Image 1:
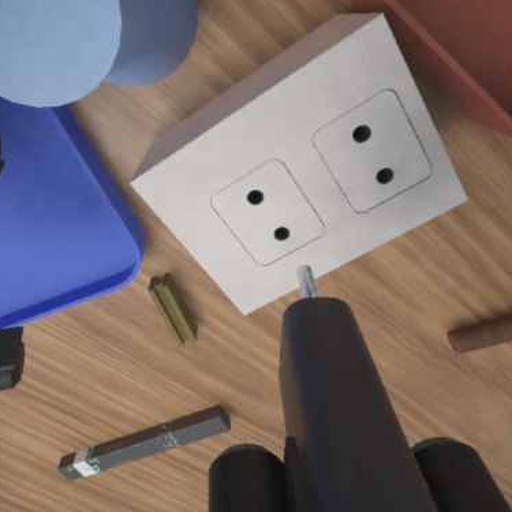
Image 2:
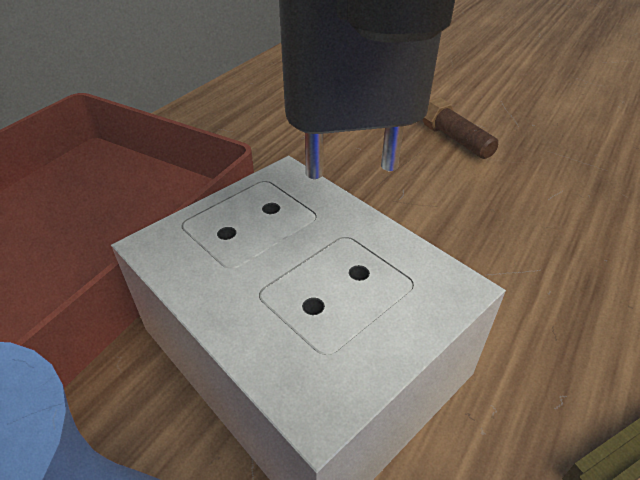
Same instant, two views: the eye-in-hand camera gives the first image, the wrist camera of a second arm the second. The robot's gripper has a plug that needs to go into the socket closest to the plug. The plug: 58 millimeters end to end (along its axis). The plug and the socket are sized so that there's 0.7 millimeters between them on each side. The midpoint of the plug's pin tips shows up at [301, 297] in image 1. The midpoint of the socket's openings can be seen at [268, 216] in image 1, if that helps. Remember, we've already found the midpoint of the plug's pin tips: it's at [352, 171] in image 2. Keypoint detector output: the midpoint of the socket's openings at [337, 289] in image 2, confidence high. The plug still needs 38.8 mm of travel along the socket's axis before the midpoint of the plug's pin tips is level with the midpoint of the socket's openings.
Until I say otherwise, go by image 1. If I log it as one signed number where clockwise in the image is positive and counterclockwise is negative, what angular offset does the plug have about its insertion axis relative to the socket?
33°
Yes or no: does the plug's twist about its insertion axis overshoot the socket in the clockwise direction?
Yes
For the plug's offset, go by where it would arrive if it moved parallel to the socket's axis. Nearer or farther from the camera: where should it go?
nearer
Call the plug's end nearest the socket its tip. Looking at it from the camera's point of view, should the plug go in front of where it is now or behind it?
front
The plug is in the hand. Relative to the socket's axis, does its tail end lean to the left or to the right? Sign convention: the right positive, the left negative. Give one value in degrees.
-2
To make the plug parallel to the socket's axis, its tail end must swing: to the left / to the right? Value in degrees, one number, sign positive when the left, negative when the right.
-2
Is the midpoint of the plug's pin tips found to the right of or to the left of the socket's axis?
Right
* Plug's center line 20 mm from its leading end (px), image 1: [316, 358]
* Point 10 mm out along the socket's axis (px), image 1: [272, 230]
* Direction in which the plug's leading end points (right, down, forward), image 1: [0.03, -0.40, 0.92]
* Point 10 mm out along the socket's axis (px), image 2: [337, 265]
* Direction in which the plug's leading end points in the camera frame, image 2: [0.00, 0.71, 0.70]
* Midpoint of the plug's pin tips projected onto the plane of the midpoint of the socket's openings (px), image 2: [347, 277]
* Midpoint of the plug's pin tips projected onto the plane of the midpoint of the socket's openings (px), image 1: [279, 224]
